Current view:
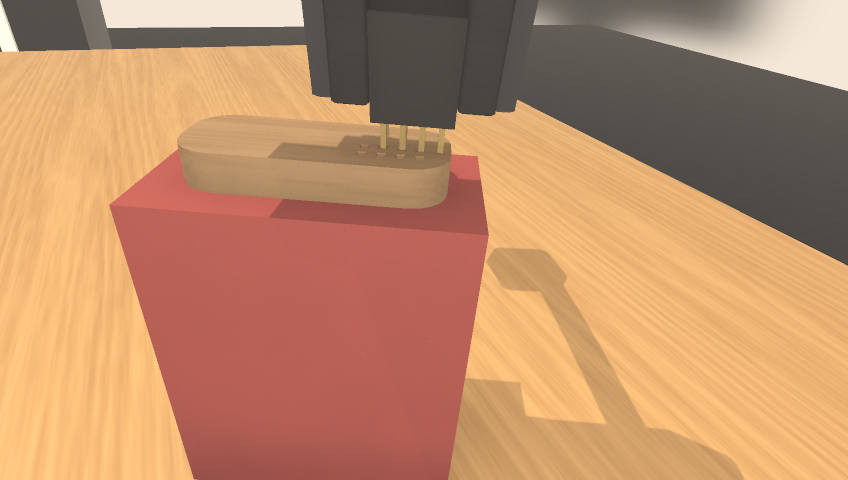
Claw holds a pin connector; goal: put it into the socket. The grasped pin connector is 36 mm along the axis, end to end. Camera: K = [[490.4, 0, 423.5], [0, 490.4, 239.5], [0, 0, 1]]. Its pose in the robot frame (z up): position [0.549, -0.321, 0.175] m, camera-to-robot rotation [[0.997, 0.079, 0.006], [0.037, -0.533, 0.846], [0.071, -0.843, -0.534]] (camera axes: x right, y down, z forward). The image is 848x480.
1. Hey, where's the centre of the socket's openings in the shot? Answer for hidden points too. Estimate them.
(391, 151)
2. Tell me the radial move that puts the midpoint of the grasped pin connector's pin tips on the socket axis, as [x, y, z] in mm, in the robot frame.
[-5.3, -4.8, 0.0]
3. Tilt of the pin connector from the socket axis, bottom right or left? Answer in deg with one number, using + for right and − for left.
1
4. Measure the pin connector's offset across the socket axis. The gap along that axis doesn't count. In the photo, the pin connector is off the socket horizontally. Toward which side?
The right side
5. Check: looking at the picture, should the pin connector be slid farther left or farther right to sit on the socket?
Farther left
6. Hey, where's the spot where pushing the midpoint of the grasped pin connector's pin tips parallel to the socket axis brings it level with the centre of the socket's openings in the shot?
(412, 146)
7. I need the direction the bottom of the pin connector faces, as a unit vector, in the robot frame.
[0.00, 0.24, -0.97]
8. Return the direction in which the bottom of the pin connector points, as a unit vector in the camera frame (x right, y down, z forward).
[-0.06, 0.69, 0.72]
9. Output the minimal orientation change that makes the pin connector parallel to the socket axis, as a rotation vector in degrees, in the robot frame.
[-14, 0, 0]
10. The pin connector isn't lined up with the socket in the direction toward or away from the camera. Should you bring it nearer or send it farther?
Nearer
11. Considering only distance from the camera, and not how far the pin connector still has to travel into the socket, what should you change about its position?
Move it closer to the camera
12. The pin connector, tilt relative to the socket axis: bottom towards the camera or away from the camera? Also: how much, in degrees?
14° away
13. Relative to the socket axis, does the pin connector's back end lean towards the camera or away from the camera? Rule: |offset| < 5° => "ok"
towards
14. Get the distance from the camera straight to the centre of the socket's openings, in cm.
13.2 cm
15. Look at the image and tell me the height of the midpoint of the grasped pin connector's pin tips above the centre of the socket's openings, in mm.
0.9
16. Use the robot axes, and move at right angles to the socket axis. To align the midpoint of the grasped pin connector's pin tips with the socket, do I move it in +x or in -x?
-x
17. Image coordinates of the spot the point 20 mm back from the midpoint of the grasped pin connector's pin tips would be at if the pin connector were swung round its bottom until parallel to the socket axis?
(417, 67)
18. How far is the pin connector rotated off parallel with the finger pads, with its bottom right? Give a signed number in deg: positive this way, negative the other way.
0
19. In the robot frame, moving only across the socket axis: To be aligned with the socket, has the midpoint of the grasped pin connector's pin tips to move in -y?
yes
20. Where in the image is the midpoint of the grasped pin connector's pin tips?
(412, 143)
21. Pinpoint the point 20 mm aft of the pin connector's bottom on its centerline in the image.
(415, 74)
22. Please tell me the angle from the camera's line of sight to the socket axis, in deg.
68
